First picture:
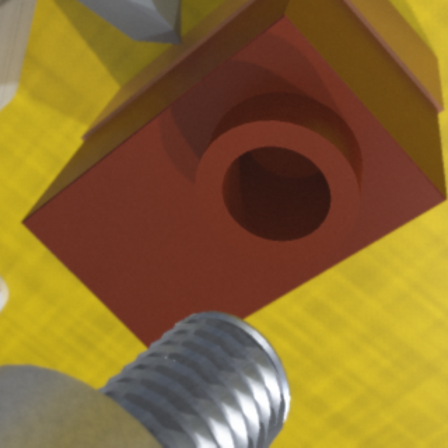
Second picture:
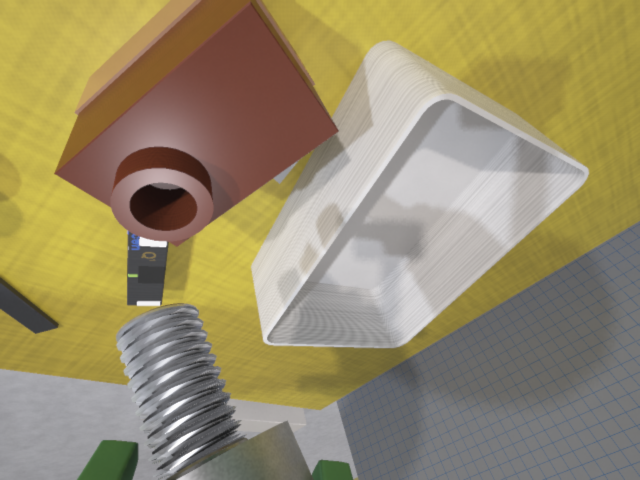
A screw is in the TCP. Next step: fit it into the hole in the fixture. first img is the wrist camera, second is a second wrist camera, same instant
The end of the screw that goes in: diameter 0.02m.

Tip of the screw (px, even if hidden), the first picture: (227,375)
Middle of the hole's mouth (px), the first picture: (275,195)
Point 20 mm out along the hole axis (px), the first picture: (258,258)
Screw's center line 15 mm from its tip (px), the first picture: (170,436)
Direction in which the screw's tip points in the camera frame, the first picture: [0.48, -0.14, 0.86]
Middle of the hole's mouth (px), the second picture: (164,208)
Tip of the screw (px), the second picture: (158,322)
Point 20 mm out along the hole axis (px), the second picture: (162,251)
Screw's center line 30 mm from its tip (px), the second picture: (198,444)
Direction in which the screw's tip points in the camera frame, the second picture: [-0.47, -0.79, 0.40]
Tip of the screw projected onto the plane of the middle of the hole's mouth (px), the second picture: (164,205)
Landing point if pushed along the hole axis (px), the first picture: (274,199)
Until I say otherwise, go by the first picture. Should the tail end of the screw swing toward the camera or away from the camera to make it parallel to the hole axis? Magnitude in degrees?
Away, 9°
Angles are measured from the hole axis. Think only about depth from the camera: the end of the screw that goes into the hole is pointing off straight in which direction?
Away from the camera
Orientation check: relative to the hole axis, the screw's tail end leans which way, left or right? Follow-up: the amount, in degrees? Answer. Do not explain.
Left, 19°
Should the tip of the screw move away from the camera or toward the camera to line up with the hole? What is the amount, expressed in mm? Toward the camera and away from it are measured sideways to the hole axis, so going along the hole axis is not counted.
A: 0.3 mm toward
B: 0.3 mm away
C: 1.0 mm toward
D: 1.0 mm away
C
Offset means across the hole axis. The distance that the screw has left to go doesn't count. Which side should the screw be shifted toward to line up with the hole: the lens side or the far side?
the lens side
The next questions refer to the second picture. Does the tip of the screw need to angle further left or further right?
Further right
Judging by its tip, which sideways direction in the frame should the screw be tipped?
Right
